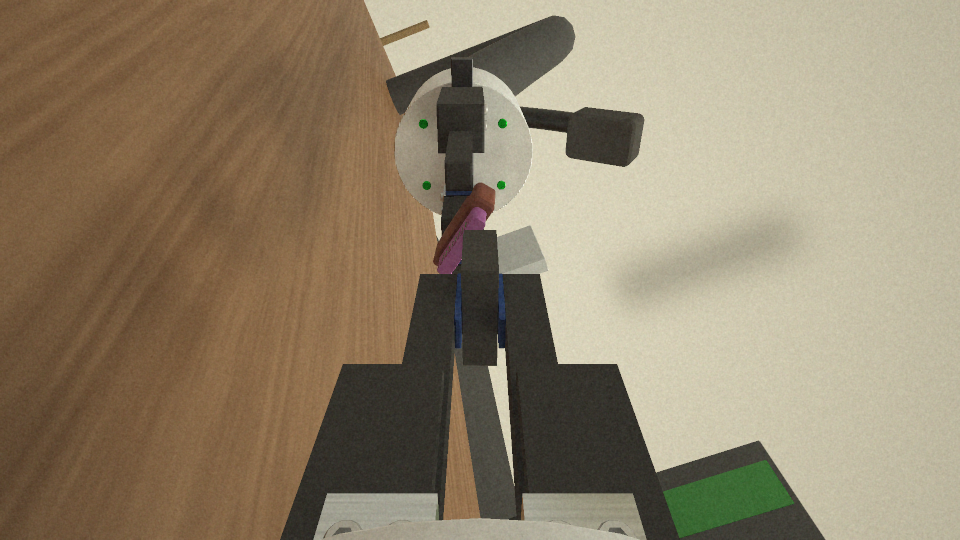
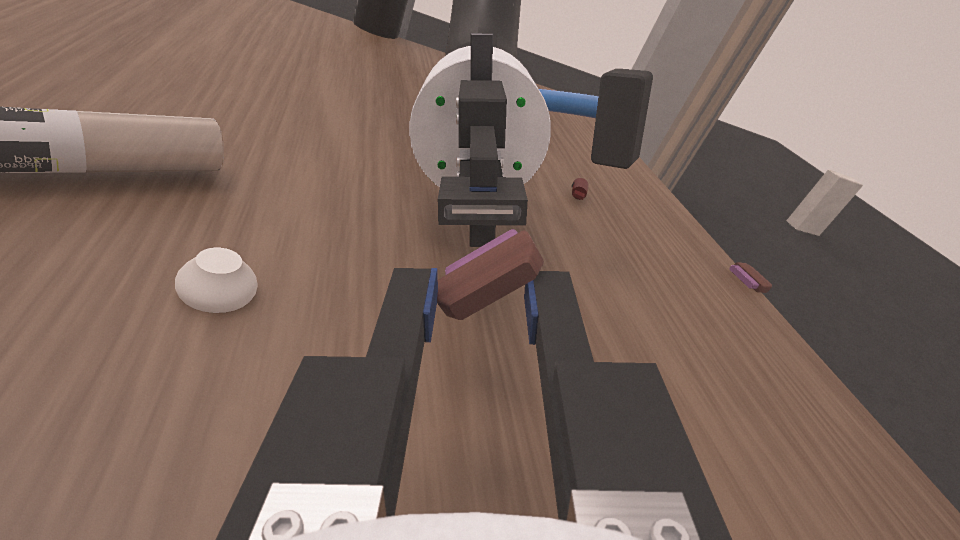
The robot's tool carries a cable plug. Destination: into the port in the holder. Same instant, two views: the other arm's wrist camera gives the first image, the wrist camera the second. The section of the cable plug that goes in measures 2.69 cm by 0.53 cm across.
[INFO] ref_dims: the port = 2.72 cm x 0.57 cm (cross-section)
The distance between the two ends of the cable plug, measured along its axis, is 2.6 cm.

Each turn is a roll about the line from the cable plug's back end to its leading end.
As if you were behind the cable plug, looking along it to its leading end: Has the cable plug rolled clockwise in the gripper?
No
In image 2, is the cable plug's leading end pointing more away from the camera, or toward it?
Away
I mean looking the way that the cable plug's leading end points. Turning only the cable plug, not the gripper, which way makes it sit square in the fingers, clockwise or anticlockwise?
Clockwise
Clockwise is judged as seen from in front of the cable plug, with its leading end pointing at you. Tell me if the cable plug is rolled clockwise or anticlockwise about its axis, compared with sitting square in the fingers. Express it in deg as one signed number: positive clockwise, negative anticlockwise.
31
